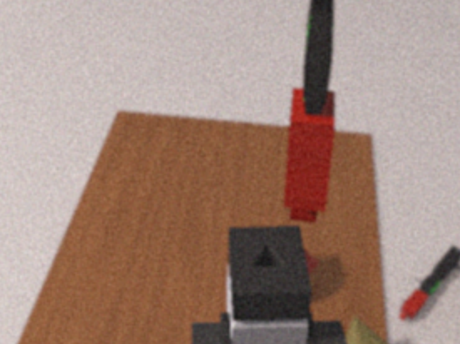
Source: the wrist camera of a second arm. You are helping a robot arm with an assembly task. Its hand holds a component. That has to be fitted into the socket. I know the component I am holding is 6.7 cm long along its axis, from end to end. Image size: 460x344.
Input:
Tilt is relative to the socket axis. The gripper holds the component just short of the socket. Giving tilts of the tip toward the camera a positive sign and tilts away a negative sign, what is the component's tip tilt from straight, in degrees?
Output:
+3°
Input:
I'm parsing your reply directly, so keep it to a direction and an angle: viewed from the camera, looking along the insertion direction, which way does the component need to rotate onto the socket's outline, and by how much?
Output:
counterclockwise 11°
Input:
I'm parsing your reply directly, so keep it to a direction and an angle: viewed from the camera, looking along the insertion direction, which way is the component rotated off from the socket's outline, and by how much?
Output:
clockwise 11°
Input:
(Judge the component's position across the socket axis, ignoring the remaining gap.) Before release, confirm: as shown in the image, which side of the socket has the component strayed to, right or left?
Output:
Right
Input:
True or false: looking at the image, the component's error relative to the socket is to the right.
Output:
True
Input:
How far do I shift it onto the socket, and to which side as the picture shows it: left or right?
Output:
4.9 mm to the left
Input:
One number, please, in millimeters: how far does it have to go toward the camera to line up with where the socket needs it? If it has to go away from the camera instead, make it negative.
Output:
+7.3 mm
